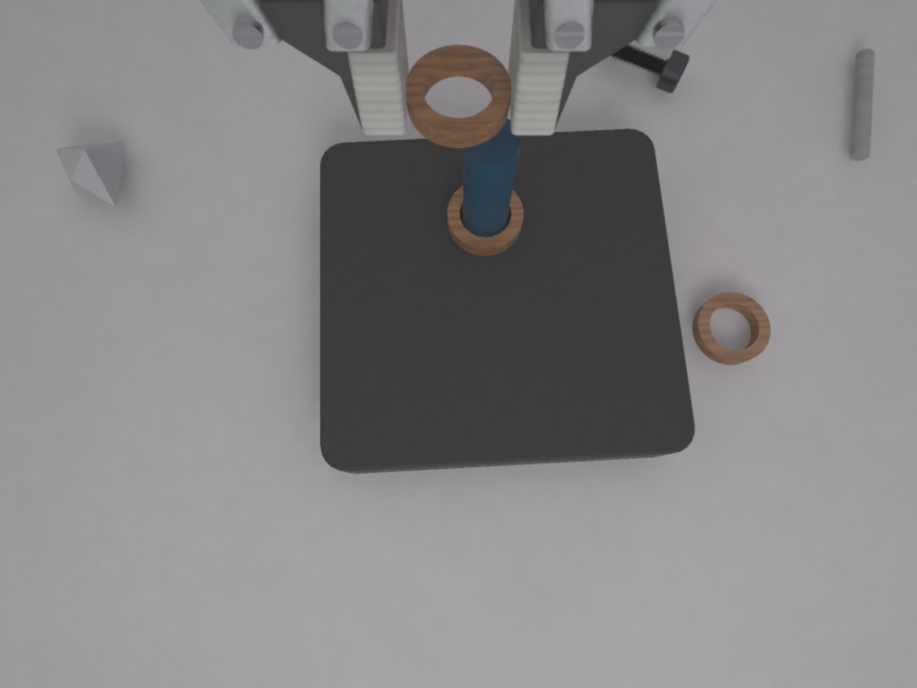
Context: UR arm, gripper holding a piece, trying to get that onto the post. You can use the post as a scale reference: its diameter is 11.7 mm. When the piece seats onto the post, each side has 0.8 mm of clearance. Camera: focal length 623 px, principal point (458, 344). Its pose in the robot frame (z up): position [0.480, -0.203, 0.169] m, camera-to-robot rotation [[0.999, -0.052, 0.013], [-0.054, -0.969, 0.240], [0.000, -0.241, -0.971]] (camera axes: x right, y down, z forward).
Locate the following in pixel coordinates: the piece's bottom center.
(458, 105)
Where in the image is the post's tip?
(492, 139)
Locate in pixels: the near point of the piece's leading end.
(455, 148)
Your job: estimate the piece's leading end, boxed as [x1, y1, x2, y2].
[407, 63, 509, 148]
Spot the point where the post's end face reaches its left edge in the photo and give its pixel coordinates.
(463, 137)
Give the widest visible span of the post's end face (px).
57
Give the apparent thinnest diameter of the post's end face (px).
50
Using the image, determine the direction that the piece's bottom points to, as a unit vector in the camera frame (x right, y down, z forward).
[0.00, 0.30, 0.95]
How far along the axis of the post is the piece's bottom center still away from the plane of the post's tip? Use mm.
8 mm
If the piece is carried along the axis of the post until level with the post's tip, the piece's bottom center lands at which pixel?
(458, 130)
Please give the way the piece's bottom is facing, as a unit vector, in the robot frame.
[0.00, -0.07, -1.00]
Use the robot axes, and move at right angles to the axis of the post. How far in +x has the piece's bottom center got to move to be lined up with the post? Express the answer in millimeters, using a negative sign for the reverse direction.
7
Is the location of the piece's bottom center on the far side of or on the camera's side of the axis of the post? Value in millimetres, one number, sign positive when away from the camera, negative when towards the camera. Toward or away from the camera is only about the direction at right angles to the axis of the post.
2
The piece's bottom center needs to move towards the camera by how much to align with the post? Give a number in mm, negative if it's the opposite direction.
2
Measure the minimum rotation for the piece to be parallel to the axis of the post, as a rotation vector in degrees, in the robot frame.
[4, 0, 0]
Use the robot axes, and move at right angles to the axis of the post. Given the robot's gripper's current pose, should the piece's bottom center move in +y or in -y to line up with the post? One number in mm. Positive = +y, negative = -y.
-2
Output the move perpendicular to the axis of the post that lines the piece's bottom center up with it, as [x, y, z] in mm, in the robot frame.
[6.8, -2.4, 0.0]
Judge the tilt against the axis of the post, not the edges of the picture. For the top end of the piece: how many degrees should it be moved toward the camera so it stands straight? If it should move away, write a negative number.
+4°
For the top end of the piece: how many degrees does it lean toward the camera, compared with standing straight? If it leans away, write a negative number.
-4°
